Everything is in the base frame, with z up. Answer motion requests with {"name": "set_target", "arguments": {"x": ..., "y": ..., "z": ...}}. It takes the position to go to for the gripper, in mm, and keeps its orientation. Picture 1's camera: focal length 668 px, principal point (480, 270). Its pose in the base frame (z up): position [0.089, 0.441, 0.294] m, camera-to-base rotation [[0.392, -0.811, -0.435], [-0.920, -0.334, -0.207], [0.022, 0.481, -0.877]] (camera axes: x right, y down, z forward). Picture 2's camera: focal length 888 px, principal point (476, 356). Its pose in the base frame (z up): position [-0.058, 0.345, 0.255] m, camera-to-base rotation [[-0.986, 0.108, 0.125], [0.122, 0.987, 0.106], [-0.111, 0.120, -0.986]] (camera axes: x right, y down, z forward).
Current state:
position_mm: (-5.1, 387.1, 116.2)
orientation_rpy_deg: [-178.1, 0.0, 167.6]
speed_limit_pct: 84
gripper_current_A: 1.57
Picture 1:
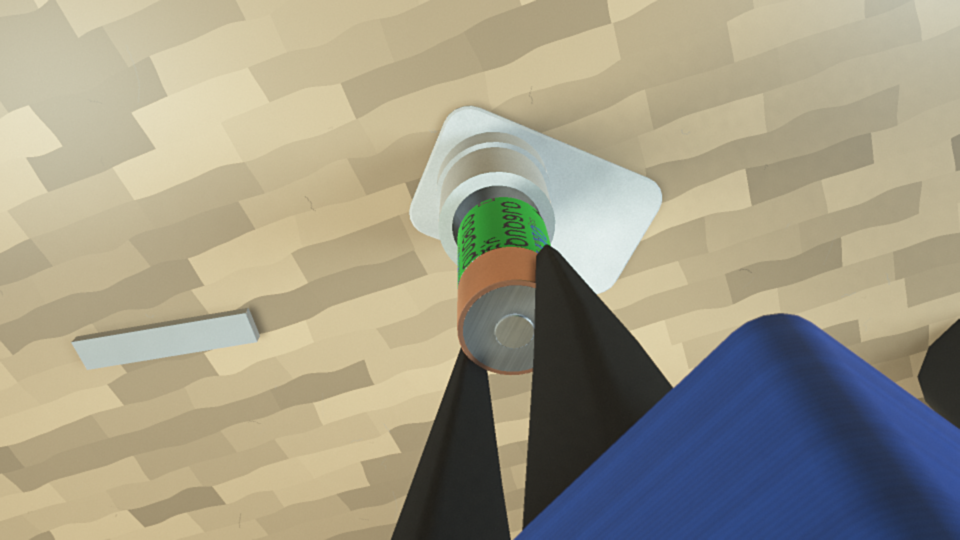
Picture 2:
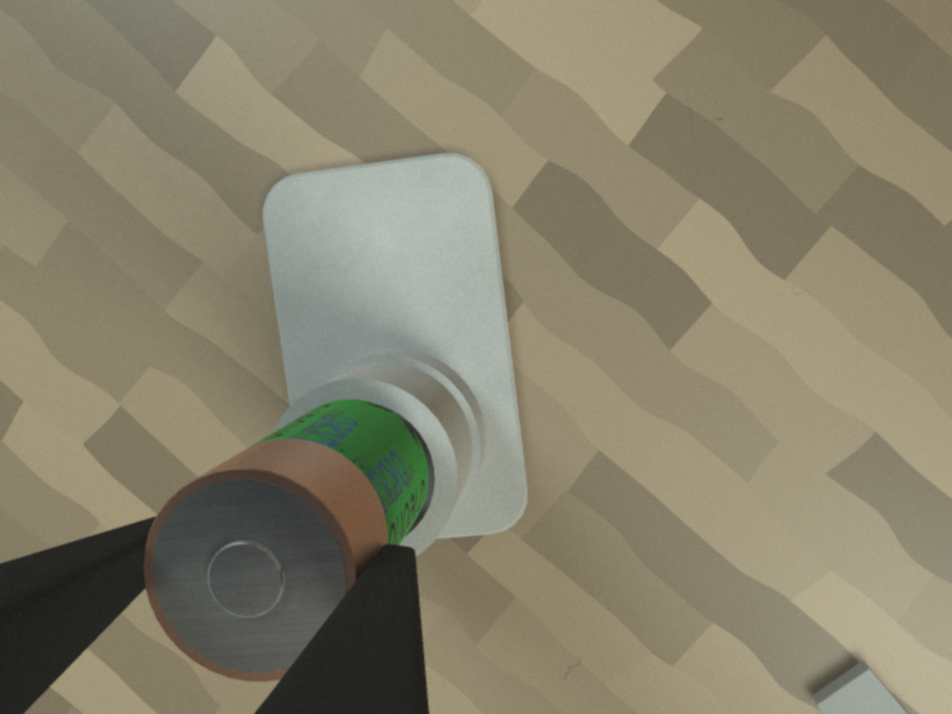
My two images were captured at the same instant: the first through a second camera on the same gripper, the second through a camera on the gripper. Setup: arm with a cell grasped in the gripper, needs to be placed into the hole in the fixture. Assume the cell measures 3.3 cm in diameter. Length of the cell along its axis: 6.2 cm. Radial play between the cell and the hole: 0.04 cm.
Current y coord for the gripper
387.1
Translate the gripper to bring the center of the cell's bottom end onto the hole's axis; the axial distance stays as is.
{"name": "set_target", "arguments": {"x": -4.6, "y": 389.2, "z": 116.2}}
